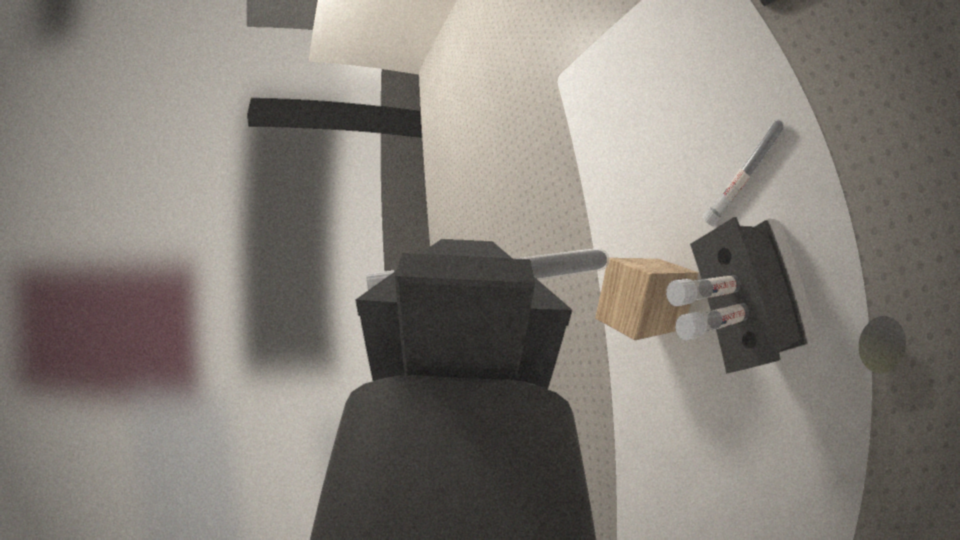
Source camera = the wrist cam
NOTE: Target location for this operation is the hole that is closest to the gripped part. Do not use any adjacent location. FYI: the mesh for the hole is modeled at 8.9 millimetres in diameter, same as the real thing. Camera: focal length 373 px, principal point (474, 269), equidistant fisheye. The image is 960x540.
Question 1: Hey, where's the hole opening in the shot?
(724, 256)
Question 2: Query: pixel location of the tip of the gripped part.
(607, 258)
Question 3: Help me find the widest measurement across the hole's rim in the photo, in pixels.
18
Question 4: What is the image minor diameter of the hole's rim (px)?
14
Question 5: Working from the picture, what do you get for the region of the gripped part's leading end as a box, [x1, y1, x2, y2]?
[604, 253, 610, 263]
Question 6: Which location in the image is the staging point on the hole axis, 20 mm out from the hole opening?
(702, 258)
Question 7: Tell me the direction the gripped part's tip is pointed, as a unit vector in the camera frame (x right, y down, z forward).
[0.95, -0.13, 0.28]
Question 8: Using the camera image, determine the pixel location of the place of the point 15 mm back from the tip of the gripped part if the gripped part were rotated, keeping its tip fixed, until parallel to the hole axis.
(574, 259)
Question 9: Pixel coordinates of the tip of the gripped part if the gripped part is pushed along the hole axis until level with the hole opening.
(719, 252)
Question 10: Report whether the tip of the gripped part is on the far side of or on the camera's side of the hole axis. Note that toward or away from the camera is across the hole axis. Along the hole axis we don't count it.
far side
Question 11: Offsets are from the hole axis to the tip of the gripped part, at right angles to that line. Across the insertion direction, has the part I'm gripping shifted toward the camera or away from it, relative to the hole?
It has shifted away from the camera.
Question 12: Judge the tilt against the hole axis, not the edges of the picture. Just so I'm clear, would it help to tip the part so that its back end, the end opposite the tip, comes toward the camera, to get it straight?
Yes
